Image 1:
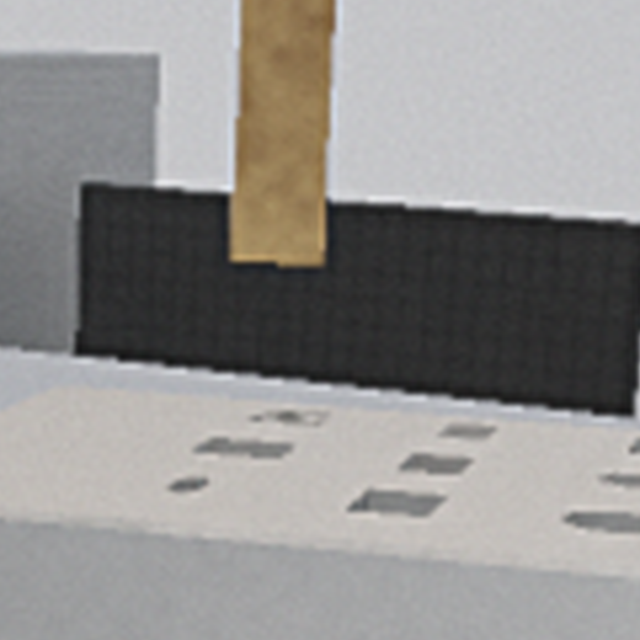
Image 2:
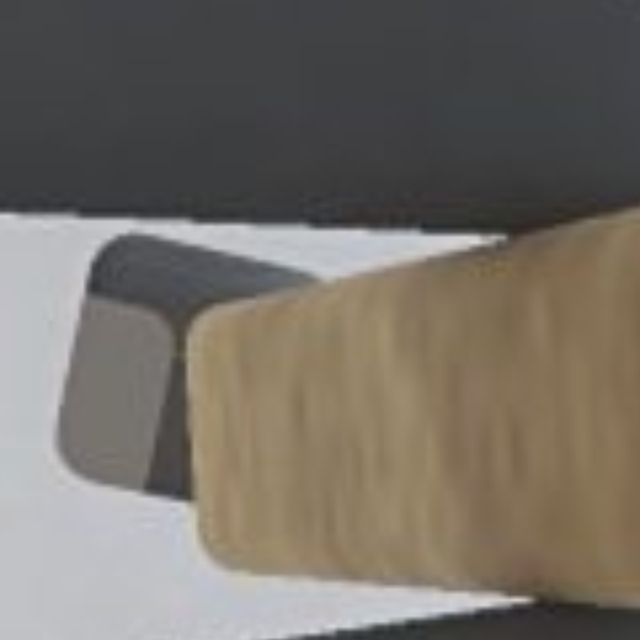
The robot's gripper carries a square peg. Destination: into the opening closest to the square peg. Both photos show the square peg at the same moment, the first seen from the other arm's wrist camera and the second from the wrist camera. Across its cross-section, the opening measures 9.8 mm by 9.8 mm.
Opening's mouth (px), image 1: [244, 448]
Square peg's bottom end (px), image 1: [276, 258]
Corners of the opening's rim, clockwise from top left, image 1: [187, 451], [211, 437], [299, 444], [278, 459]
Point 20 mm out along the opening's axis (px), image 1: [252, 254]
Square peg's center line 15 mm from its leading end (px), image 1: [283, 107]
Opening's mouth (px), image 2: [199, 375]
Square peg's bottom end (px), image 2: [327, 434]
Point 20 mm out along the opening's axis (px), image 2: [296, 363]
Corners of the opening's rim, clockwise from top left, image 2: [98, 222], [350, 281], [298, 526], [45, 473]
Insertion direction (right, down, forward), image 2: [-0.39, -0.03, 0.92]
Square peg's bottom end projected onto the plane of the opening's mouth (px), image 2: [229, 439]
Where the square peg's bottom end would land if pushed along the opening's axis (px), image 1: [267, 447]
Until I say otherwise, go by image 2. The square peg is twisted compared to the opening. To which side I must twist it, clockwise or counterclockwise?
Clockwise
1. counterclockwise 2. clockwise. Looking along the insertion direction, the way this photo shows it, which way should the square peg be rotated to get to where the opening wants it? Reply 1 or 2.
2
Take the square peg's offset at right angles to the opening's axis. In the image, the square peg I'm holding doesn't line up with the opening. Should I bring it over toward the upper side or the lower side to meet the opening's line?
upper
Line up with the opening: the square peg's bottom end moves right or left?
Left
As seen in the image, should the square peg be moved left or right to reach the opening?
Left
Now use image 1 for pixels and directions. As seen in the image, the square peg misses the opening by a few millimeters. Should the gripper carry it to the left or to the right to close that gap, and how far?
To the left, 2.4 mm
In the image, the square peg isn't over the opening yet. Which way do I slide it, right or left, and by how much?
Left, 2.4 mm
